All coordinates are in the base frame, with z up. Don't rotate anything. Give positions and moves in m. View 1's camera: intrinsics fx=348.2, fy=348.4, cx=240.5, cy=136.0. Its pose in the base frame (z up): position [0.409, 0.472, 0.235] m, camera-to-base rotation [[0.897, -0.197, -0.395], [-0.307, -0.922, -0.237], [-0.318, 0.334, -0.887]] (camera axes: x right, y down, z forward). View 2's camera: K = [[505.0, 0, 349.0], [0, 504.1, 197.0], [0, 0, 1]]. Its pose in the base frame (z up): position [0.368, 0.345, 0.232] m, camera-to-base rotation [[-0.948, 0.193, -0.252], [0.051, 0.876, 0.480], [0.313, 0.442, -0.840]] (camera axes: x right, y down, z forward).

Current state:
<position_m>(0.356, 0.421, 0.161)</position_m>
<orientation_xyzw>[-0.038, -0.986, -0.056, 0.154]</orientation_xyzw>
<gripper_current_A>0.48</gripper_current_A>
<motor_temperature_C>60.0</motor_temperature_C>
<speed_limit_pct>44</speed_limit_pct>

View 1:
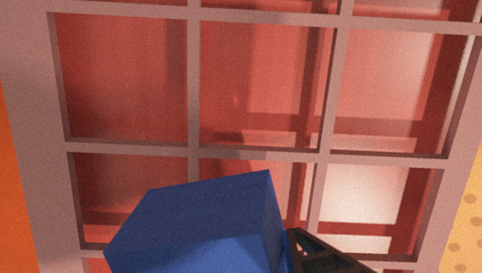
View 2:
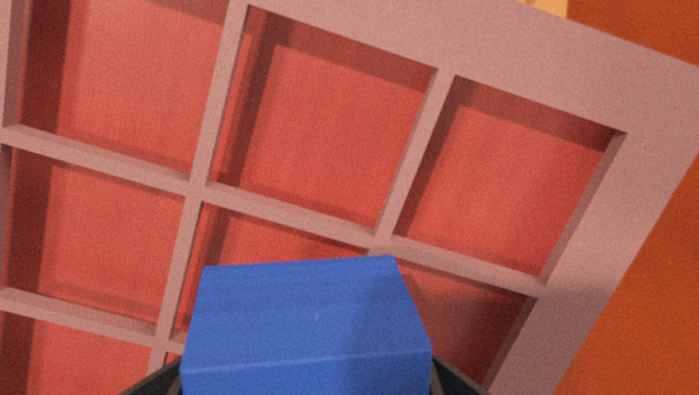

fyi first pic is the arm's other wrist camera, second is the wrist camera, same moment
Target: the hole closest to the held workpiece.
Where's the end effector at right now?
(0.356, 0.421, 0.161)
